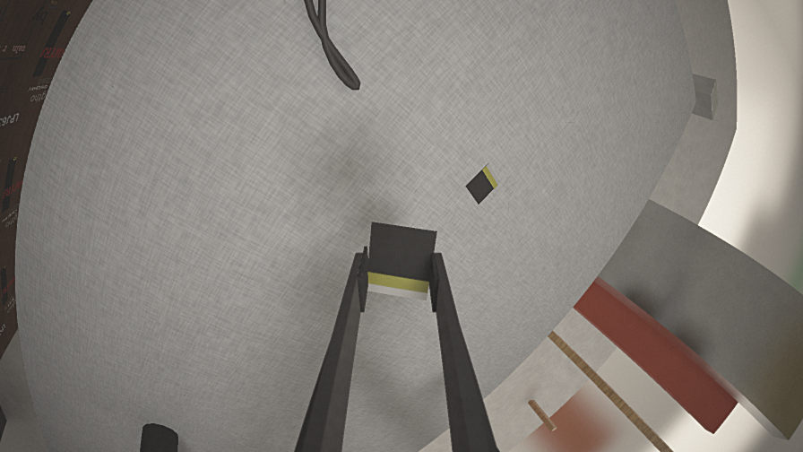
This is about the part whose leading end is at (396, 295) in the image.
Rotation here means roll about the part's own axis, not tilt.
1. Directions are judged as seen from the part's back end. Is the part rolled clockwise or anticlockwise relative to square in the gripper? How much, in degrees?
8.4° clockwise

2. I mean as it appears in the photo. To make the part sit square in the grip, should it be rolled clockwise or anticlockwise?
anticlockwise

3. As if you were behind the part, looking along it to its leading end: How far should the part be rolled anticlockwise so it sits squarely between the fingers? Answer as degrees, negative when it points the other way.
+8.4

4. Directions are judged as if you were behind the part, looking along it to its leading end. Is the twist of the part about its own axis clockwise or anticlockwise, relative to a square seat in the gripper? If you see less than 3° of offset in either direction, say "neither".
clockwise
